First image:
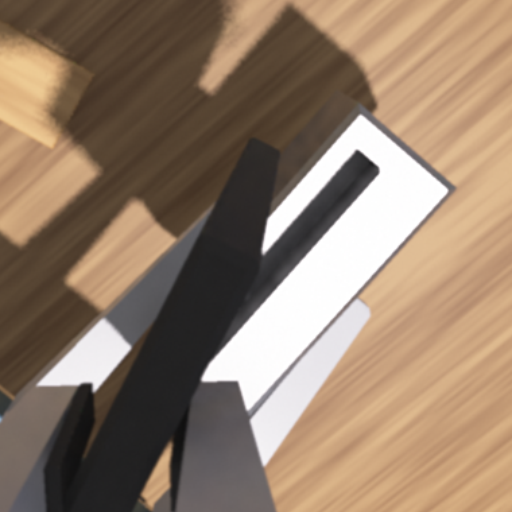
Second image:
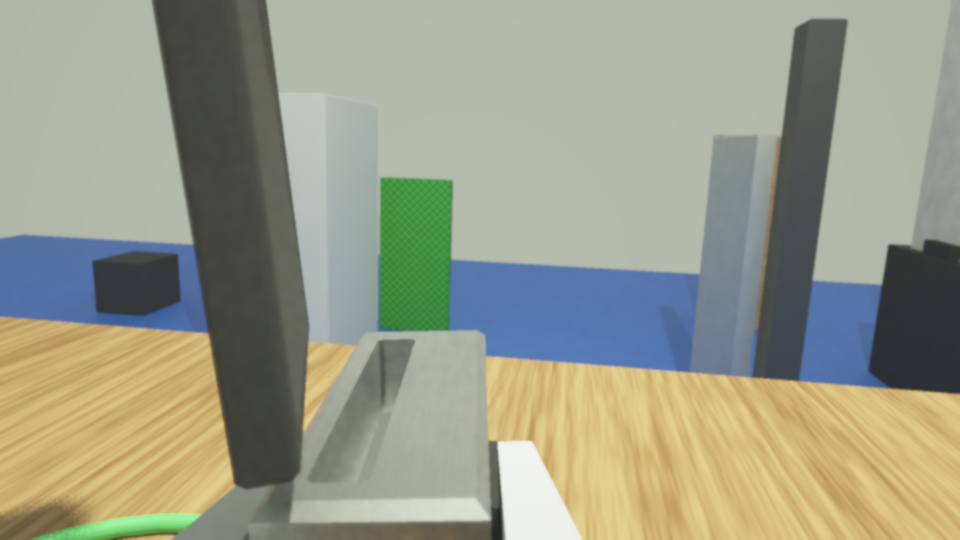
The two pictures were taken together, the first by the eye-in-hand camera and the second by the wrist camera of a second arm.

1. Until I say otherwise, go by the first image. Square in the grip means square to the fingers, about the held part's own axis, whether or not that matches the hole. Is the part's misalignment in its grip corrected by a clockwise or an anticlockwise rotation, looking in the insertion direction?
Anticlockwise
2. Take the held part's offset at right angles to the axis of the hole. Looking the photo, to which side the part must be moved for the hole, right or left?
Right
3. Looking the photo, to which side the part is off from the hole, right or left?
Left
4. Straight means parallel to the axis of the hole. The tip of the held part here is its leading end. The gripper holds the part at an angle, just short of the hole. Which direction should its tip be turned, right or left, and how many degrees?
Left, 3 degrees
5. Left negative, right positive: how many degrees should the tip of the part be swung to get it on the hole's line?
-3°
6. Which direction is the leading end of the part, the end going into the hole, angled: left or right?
right
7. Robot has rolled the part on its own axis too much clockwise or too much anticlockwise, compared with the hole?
anticlockwise
